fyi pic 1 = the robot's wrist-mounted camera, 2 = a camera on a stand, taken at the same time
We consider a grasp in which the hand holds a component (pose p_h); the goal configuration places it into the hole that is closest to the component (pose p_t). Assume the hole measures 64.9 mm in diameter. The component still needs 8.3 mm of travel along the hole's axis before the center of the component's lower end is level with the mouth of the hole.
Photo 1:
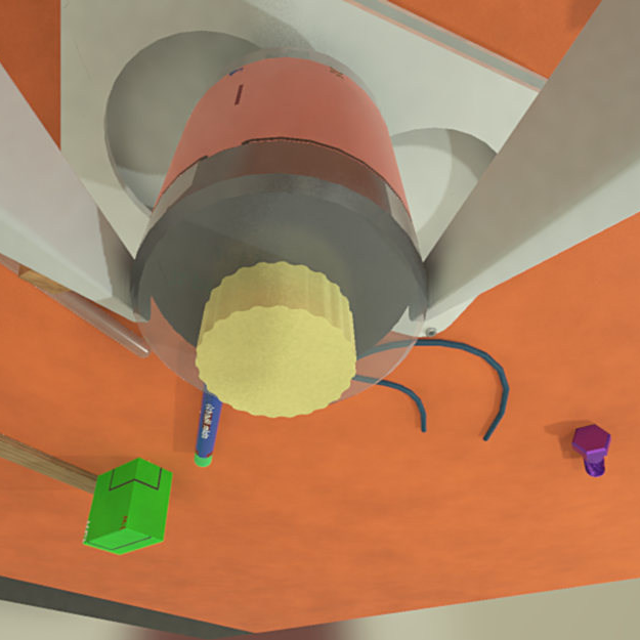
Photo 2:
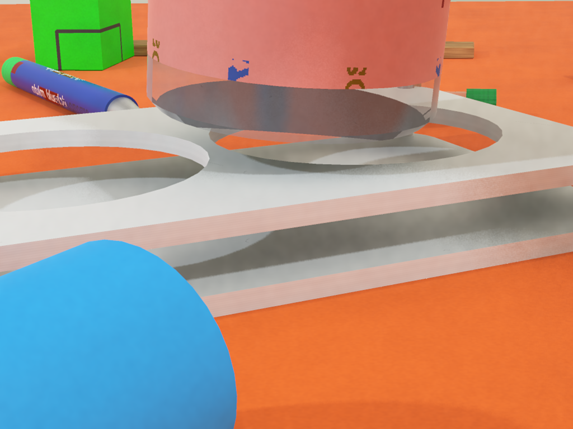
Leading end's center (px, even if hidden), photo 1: [286, 165]
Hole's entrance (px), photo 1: [215, 157]
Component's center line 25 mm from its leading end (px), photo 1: [284, 209]
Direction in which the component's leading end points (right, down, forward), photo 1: [0.03, -0.77, 0.64]
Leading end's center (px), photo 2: [291, 107]
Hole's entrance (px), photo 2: [354, 129]
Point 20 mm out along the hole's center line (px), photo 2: [354, 39]
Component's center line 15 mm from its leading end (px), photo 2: [296, 34]
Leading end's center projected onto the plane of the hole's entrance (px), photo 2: [291, 147]
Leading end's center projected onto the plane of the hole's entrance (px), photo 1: [286, 150]
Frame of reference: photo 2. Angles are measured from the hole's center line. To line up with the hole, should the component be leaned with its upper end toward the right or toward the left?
Its upper end should be leaned toward the left.
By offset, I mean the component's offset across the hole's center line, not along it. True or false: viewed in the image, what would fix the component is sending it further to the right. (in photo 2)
True
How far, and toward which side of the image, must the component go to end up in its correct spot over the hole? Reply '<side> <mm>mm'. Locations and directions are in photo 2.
right 13.4mm
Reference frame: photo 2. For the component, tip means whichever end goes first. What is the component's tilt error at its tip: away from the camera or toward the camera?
The tip is off by 2.2° away from the camera.
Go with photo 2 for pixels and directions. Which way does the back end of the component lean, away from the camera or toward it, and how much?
Toward the camera, 2.2 degrees.
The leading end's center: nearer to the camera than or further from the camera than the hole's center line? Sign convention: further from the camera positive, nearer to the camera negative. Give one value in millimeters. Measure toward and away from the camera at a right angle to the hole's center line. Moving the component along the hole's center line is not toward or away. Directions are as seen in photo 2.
-17.1
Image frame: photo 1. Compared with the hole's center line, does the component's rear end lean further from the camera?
No
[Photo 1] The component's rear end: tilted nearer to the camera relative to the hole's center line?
Yes
